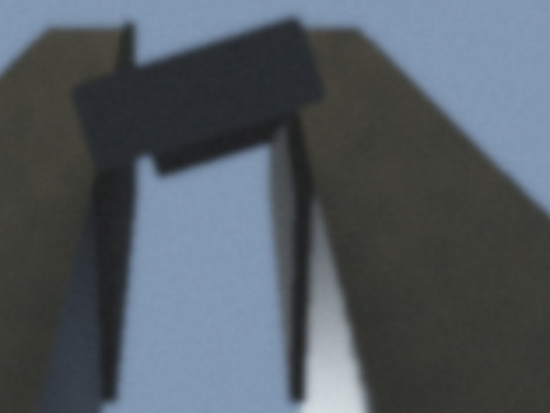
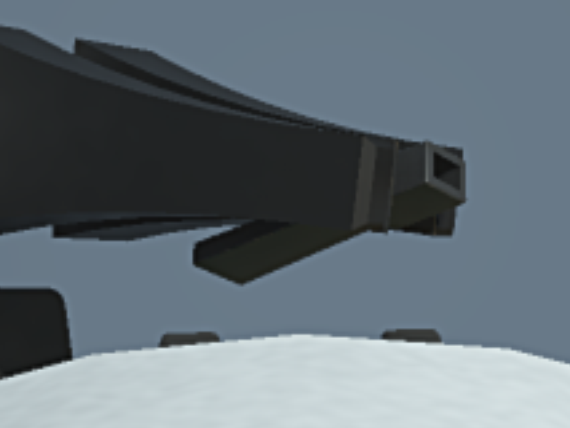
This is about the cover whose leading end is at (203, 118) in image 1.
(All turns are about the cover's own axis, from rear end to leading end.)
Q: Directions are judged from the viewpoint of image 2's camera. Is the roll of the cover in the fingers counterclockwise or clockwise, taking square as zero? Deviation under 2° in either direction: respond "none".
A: Clockwise

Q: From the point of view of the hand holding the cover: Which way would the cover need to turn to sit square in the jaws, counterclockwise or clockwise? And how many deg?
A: 18° clockwise
